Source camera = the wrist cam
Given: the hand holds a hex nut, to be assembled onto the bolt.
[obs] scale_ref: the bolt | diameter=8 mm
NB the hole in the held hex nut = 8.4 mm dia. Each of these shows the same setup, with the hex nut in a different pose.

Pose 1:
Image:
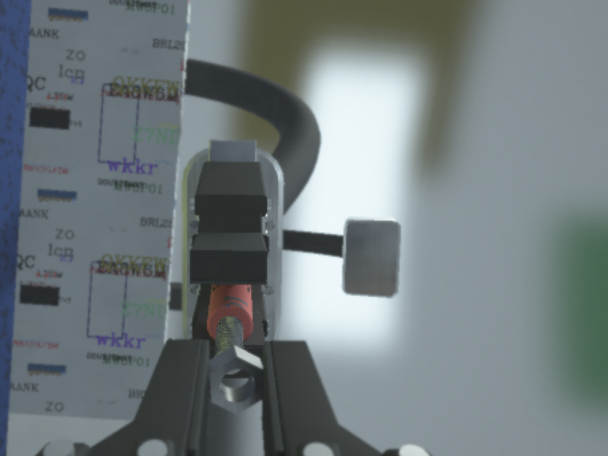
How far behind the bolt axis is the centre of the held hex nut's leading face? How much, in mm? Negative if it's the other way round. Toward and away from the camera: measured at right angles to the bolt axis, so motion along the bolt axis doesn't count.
0

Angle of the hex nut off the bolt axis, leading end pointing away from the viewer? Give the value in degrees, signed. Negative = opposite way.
9

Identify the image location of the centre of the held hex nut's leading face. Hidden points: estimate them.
(234, 372)

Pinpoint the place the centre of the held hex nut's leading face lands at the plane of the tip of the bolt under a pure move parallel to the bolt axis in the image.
(234, 362)

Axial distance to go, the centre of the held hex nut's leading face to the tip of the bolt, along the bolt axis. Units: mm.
4 mm

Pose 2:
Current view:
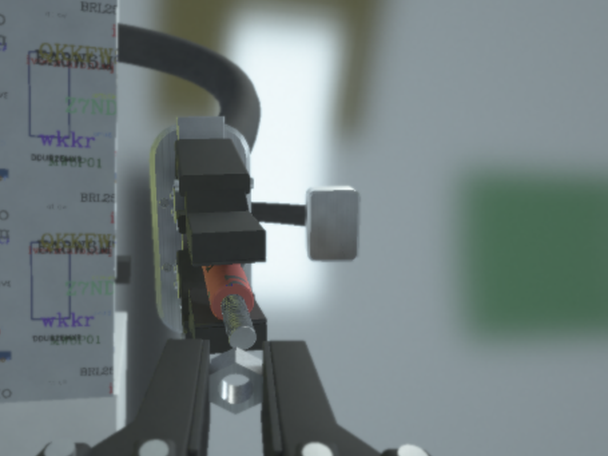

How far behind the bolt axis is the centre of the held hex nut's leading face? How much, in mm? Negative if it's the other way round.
1

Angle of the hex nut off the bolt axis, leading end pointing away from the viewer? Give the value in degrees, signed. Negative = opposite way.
6

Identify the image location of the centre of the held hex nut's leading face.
(236, 371)

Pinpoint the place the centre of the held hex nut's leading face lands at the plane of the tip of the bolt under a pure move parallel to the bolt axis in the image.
(229, 344)

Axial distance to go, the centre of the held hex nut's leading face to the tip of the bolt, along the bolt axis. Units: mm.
11 mm

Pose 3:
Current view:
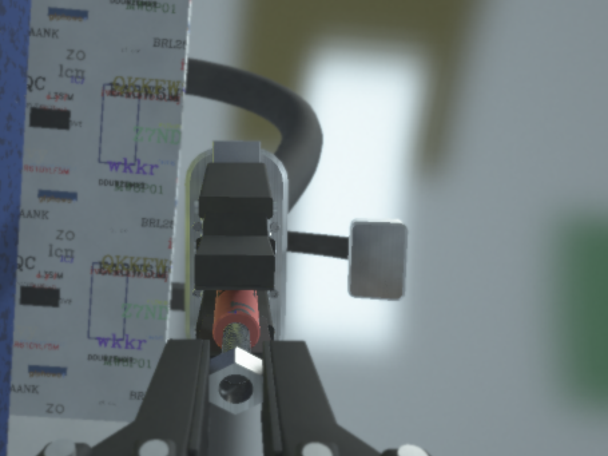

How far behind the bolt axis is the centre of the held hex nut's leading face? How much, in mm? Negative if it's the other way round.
0

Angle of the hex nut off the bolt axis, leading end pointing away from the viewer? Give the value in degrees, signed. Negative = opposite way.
0

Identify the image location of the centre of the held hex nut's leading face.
(235, 371)

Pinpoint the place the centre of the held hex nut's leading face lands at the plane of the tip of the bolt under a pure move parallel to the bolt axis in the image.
(235, 371)

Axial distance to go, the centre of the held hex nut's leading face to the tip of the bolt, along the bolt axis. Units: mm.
0 mm

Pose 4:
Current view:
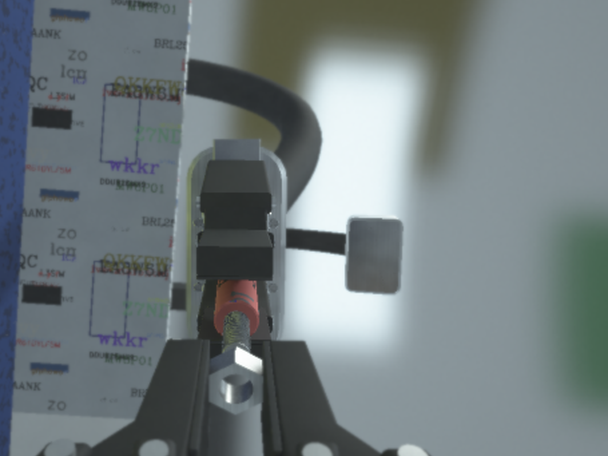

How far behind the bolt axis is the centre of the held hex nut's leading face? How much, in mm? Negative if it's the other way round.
0

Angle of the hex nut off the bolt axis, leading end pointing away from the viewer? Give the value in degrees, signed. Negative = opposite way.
0

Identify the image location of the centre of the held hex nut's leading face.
(236, 371)

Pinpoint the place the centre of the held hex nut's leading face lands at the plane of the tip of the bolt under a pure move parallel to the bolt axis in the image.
(236, 356)

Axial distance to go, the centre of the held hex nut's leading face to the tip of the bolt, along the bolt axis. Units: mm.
7 mm

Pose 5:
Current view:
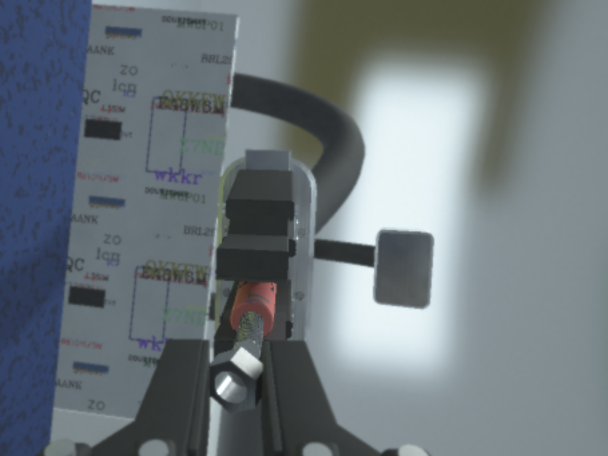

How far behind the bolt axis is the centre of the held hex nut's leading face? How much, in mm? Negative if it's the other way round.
-2

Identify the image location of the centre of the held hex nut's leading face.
(241, 372)

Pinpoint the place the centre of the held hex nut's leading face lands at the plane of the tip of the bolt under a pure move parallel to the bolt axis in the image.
(246, 345)

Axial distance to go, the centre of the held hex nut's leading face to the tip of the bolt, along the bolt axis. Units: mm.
13 mm

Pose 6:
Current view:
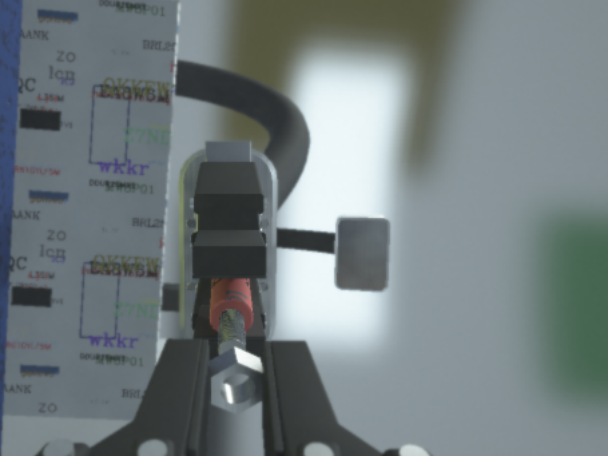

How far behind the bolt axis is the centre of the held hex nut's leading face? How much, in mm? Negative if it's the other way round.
-1

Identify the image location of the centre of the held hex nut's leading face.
(234, 371)

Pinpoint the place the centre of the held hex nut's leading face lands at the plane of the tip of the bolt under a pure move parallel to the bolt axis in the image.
(233, 347)

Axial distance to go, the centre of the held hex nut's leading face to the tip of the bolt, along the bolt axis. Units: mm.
11 mm

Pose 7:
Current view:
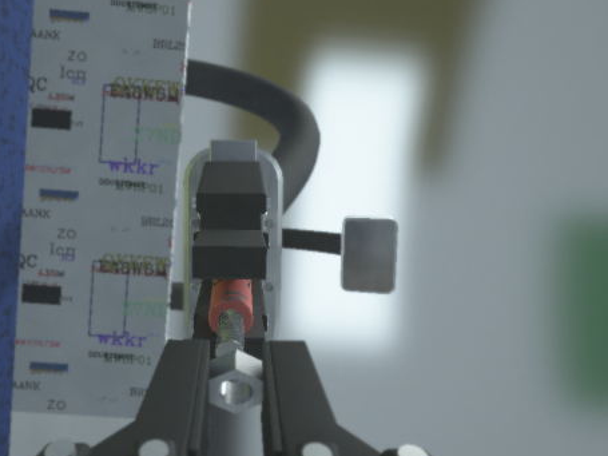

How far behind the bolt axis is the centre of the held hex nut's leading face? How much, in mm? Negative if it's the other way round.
-1

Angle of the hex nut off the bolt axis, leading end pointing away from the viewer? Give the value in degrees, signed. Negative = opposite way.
-10

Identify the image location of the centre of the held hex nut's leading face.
(236, 370)

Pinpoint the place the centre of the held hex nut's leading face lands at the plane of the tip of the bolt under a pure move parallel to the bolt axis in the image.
(236, 349)

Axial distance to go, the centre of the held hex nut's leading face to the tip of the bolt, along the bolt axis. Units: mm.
9 mm

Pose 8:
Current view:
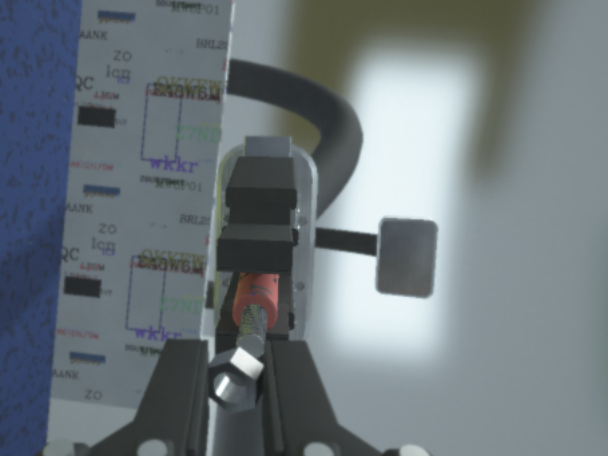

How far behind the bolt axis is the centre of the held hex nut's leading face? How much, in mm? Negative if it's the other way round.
2

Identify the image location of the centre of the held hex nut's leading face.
(239, 372)

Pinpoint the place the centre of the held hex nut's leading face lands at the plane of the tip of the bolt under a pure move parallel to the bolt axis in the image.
(242, 352)

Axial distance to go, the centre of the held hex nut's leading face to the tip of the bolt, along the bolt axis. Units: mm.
9 mm
